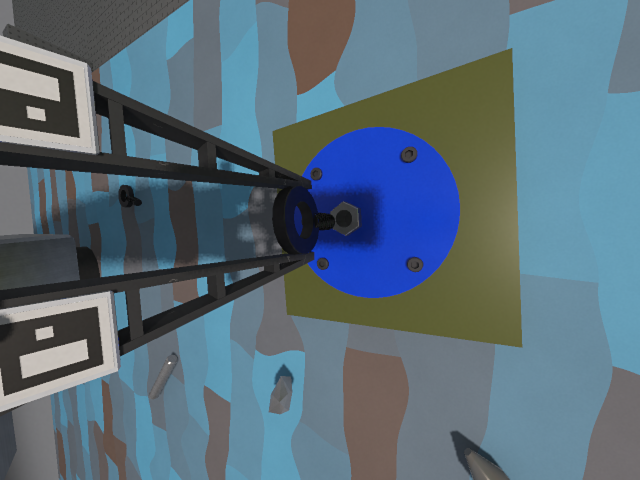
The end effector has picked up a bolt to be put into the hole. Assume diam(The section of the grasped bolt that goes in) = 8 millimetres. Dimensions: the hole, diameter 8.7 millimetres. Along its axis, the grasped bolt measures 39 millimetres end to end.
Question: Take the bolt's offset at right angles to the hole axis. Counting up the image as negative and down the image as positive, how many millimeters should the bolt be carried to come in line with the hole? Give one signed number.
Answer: -2 mm

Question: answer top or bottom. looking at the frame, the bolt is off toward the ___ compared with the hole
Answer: bottom

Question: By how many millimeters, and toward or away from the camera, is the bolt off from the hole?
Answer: 5 mm away from the camera.

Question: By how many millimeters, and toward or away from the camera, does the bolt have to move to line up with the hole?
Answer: 5 mm toward the camera.

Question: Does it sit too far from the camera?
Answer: Yes.

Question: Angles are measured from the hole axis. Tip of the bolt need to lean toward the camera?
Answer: Yes
